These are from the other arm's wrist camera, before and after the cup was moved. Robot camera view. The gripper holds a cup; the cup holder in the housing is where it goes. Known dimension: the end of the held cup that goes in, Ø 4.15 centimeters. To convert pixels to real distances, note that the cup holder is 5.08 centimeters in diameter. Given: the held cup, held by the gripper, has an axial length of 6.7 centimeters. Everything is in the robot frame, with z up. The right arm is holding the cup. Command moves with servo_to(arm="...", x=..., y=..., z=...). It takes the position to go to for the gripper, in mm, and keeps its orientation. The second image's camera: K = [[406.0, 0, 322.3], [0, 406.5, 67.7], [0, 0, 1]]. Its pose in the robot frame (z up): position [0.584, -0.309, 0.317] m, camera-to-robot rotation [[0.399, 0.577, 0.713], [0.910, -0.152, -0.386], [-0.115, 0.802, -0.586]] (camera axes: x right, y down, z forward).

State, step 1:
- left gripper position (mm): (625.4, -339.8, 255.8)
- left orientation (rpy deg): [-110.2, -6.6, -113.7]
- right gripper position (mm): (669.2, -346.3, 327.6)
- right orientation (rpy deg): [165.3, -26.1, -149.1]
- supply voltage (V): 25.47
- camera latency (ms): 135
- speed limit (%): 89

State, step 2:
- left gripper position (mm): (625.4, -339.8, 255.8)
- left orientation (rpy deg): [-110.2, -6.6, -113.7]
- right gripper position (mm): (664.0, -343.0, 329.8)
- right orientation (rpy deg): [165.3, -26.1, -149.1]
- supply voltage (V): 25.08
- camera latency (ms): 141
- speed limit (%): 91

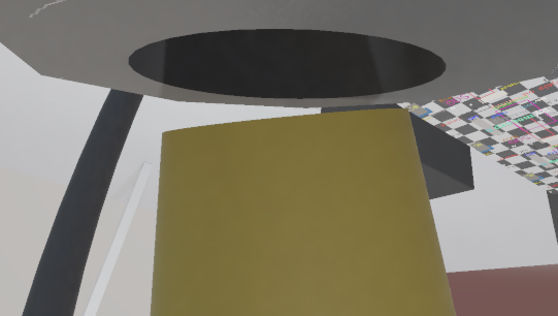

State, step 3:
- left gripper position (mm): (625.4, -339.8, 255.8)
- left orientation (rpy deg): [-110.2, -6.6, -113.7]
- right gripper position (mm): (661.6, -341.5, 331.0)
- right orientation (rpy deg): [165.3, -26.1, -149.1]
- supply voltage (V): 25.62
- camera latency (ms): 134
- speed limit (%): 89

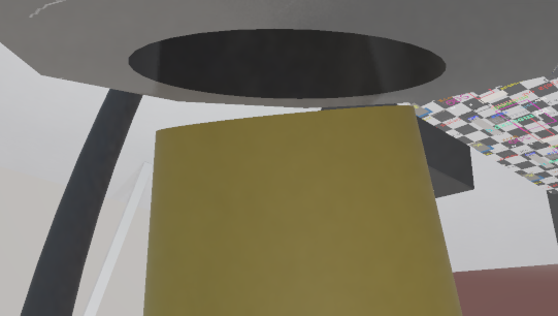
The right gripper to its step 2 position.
servo_to(arm="right", x=664.0, y=-343.0, z=329.8)
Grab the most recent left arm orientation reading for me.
[-110.2, -6.6, -113.7]
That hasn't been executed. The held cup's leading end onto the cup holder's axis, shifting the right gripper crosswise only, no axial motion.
servo_to(arm="right", x=661.3, y=-340.9, z=331.2)
